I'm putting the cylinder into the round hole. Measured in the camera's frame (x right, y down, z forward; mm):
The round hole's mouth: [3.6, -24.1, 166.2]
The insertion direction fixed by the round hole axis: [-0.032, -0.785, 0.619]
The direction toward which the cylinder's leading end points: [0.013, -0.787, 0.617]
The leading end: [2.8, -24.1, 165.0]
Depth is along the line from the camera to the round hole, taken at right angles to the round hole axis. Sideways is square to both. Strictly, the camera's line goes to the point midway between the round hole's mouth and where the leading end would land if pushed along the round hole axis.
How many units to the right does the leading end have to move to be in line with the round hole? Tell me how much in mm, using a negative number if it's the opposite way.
0.7
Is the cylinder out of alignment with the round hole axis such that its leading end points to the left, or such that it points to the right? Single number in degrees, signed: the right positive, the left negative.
3
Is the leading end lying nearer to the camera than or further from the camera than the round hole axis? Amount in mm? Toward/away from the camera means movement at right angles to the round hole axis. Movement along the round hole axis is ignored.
1.0 mm nearer
